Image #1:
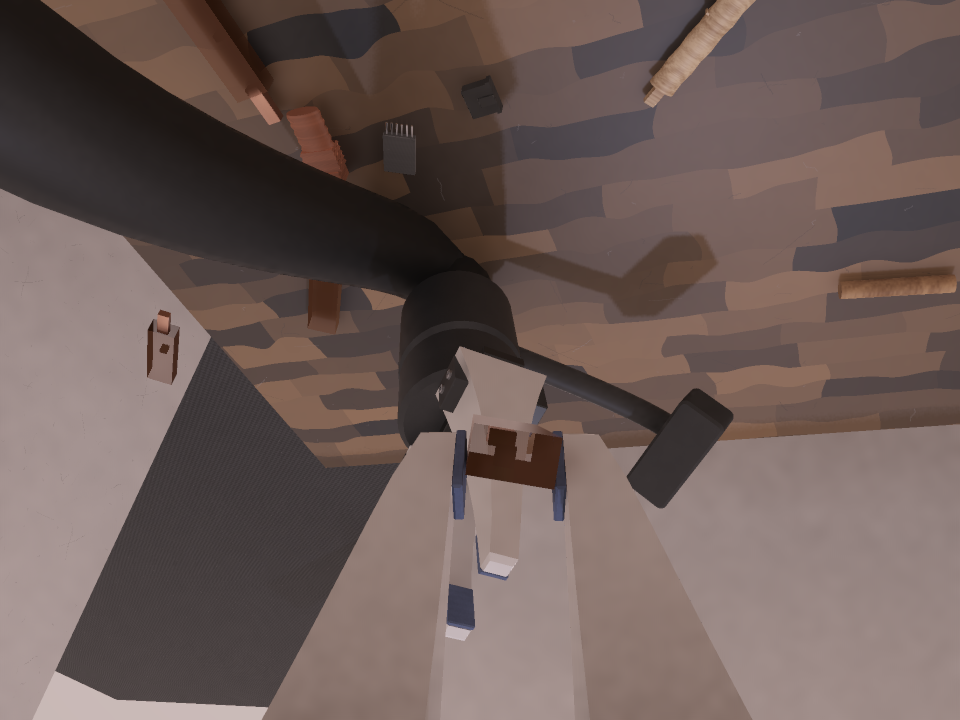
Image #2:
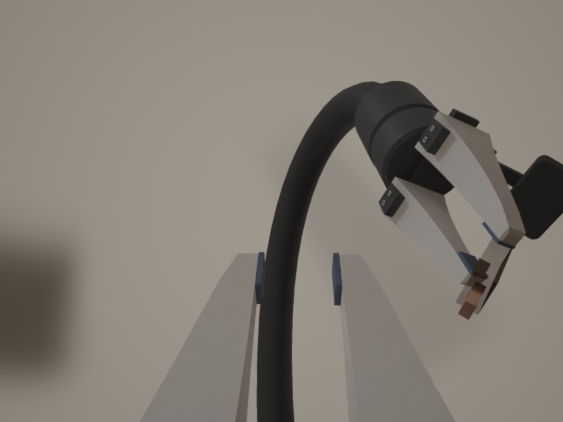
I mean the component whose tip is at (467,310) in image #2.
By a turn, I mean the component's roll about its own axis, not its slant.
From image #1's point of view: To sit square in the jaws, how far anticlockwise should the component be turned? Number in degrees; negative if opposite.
9.1

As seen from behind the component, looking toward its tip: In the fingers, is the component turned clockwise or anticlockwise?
Clockwise
